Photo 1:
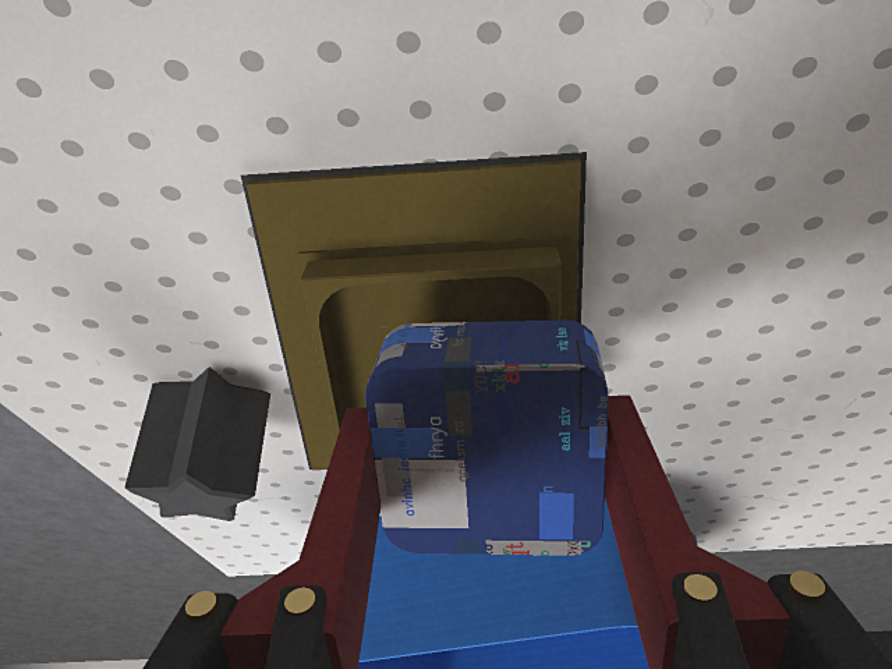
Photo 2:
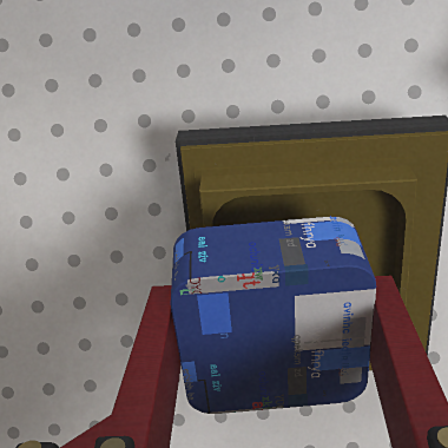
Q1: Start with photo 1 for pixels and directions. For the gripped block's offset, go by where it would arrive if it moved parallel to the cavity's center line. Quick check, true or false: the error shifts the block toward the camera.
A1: False
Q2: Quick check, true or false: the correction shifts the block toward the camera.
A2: True
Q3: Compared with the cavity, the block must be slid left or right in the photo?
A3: Left
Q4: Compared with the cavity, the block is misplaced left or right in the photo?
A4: Right
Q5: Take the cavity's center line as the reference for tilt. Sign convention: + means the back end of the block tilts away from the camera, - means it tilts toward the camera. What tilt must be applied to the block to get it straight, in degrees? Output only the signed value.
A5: +5
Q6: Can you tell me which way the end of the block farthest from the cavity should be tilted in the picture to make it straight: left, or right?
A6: Right
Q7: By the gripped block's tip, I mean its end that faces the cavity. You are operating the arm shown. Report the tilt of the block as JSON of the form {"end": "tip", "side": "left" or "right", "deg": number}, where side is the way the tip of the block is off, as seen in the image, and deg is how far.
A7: {"end": "tip", "side": "right", "deg": 4}
